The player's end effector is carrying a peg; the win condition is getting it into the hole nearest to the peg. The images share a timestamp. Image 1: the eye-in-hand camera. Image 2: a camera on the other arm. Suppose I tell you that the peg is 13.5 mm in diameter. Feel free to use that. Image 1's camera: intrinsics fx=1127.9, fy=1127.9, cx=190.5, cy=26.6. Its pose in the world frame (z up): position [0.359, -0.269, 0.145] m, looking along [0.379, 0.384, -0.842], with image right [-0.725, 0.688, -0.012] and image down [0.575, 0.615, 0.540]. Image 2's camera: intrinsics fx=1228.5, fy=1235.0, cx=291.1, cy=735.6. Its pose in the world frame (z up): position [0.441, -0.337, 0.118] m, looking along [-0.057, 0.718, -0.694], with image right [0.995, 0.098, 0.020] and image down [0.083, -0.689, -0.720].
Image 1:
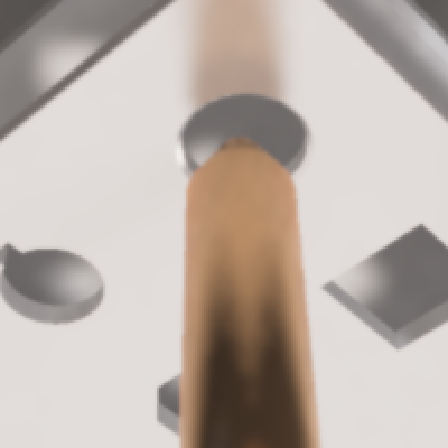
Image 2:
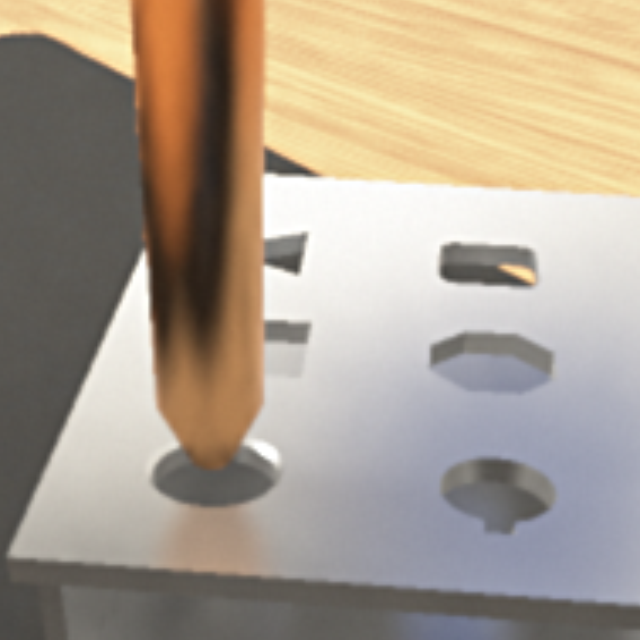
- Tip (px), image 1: (239, 153)
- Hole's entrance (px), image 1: (244, 148)
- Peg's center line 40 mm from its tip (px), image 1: (248, 412)
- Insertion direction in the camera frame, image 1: [0.01, -0.54, 0.84]
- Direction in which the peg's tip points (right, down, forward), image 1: [0.01, -0.54, 0.84]
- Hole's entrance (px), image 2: (214, 468)
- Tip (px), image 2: (211, 458)
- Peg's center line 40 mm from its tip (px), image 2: (201, 127)
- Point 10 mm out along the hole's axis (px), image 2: (212, 399)
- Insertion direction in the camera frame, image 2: [-0.02, 0.72, 0.69]
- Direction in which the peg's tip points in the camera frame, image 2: [-0.02, 0.72, 0.70]
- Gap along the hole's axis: 0.24 cm
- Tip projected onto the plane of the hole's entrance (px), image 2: (211, 474)
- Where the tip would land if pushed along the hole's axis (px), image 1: (239, 142)
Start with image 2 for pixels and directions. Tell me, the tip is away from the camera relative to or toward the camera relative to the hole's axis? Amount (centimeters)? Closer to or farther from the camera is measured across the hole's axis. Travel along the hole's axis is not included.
Toward, 0.12 cm
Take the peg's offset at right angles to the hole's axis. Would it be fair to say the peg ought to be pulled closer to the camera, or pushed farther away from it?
pushed
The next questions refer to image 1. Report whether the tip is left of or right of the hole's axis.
Left
